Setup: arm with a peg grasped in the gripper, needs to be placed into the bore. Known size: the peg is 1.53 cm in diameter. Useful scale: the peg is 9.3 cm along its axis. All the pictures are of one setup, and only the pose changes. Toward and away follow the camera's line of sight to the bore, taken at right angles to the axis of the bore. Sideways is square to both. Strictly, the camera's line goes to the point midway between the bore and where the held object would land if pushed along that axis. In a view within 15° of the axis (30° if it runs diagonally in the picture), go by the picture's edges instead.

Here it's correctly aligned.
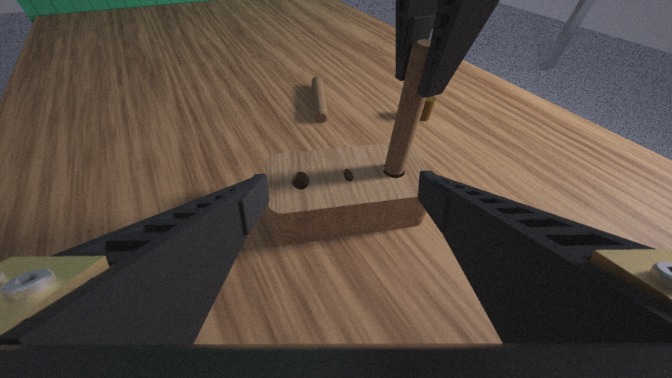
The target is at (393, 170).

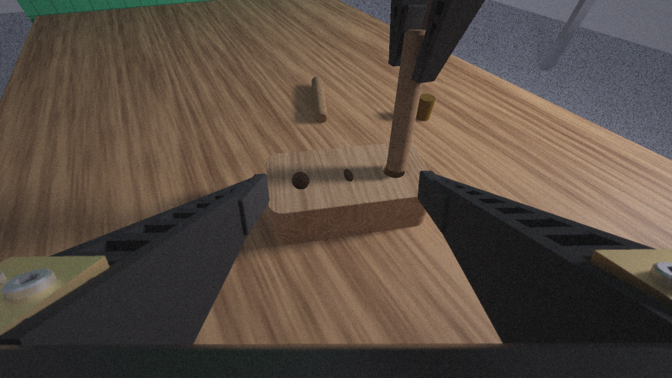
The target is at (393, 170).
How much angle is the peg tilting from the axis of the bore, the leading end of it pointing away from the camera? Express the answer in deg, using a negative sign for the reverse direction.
-12.5
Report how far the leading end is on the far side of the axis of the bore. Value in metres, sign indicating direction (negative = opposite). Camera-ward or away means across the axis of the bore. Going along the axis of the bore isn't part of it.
-0.002
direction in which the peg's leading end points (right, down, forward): [-0.02, 0.83, 0.55]
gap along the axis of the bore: 0.003 m

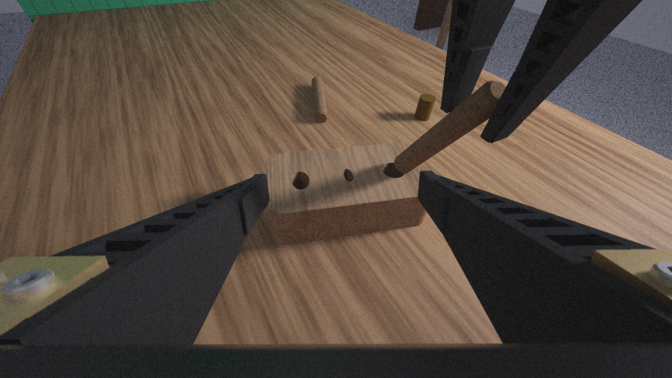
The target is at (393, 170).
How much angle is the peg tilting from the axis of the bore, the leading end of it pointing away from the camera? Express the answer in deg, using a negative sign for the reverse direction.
19.0
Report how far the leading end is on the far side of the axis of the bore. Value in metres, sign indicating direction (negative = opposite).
0.005
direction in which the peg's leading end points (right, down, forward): [-0.28, 0.29, 0.91]
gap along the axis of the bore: 0.003 m

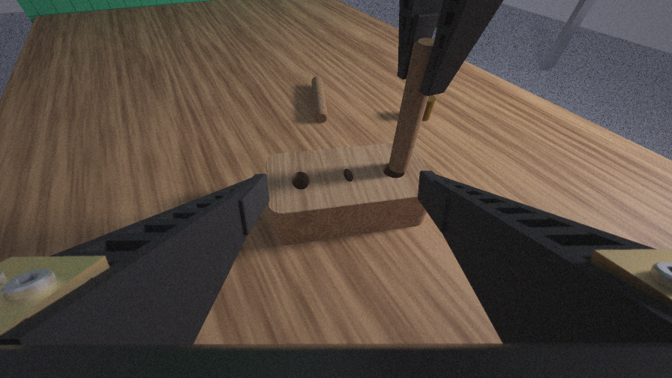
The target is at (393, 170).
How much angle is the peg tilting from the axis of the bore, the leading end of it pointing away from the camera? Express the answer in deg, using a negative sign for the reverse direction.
1.7
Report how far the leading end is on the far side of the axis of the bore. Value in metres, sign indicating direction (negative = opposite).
0.003
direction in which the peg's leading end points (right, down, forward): [-0.01, 0.67, 0.75]
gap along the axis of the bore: 0.001 m

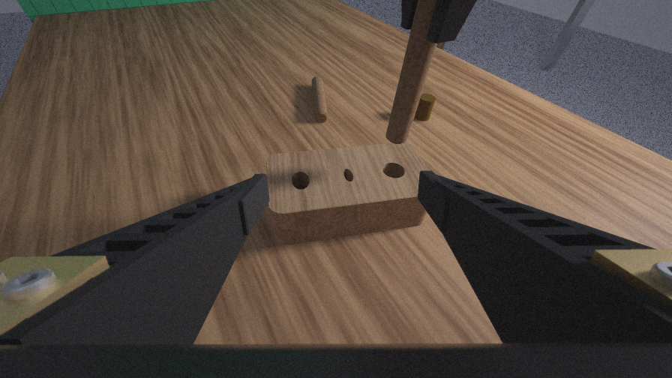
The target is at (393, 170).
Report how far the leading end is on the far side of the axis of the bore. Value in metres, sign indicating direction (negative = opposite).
0.001
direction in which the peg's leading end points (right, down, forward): [-0.06, 0.68, 0.73]
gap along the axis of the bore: 0.028 m

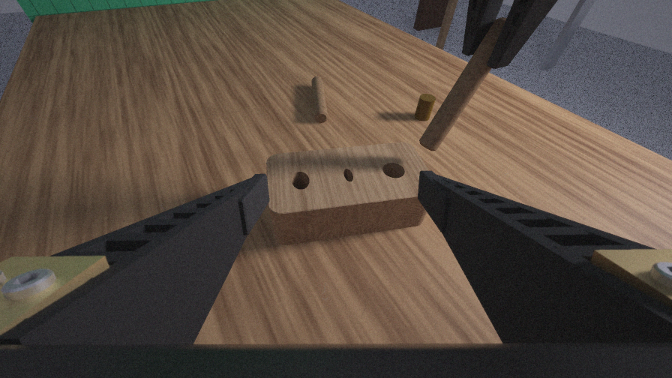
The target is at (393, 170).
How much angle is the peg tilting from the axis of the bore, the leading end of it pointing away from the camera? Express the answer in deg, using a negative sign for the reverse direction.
-26.4
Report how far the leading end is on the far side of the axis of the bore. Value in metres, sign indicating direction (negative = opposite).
0.021
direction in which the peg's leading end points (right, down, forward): [-0.43, 0.80, 0.41]
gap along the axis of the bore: 0.014 m

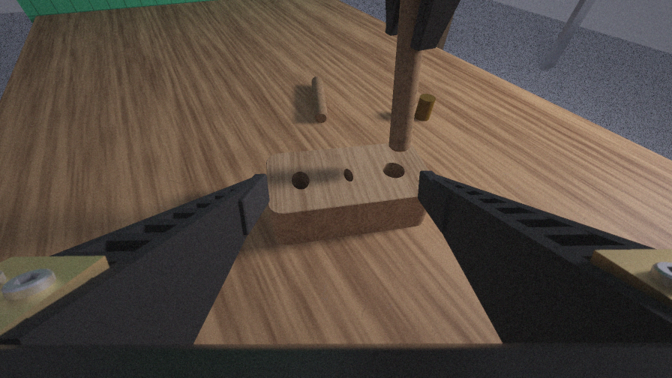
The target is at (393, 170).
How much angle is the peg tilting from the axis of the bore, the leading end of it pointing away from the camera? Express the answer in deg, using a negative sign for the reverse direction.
-9.1
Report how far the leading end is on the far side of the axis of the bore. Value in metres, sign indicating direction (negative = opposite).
0.001
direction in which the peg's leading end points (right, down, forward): [0.04, 0.81, 0.59]
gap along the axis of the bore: 0.021 m

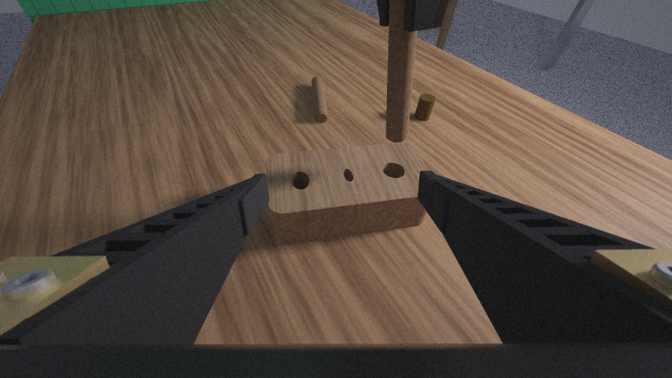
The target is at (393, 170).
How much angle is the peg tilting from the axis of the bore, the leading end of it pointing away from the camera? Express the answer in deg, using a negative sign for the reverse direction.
-4.6
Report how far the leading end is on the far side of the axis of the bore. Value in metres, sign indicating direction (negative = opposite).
0.001
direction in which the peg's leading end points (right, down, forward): [0.09, 0.76, 0.64]
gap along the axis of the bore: 0.029 m
